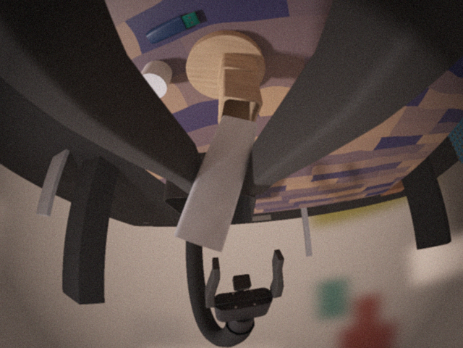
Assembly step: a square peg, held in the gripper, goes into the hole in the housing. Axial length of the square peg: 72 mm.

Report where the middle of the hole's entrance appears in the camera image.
(239, 113)
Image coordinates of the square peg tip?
(239, 130)
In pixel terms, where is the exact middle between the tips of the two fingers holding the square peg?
(225, 177)
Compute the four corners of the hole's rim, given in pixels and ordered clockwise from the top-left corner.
(225, 98), (260, 103), (251, 126), (220, 122)
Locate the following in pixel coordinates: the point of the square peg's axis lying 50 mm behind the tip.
(213, 204)
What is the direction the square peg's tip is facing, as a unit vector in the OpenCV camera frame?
[0.28, -0.86, 0.41]
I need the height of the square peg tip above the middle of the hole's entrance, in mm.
16 mm
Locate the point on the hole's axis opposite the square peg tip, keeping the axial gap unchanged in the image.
(240, 130)
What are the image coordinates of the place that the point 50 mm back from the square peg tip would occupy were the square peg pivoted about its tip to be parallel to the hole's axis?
(243, 207)
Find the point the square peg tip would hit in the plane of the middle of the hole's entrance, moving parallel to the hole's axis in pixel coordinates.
(237, 113)
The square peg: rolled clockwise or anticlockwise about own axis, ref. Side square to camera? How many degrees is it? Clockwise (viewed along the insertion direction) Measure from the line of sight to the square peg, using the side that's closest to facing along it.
anticlockwise, 10.1°
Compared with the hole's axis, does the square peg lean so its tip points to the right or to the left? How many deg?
right, 17.7°
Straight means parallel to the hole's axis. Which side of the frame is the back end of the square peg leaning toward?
Left
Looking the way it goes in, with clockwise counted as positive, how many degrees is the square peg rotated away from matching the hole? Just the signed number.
-9.9
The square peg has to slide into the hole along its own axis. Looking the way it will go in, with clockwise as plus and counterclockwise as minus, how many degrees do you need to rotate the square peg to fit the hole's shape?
+9.9°
